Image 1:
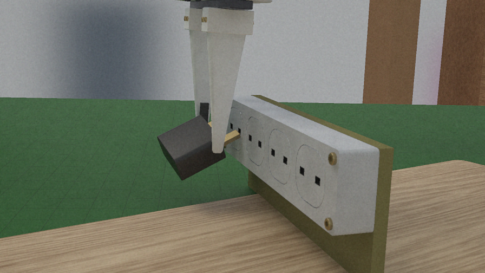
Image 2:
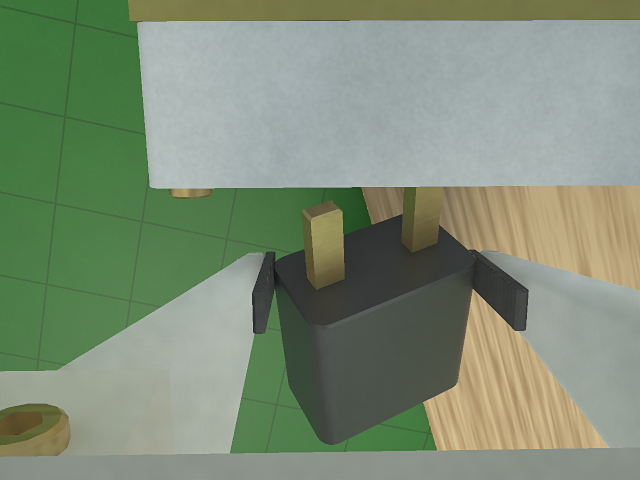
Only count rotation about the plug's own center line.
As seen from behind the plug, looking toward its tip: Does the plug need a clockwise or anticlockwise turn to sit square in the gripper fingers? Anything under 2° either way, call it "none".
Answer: Anticlockwise
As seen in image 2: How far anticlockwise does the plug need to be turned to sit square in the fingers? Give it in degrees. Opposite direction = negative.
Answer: -26
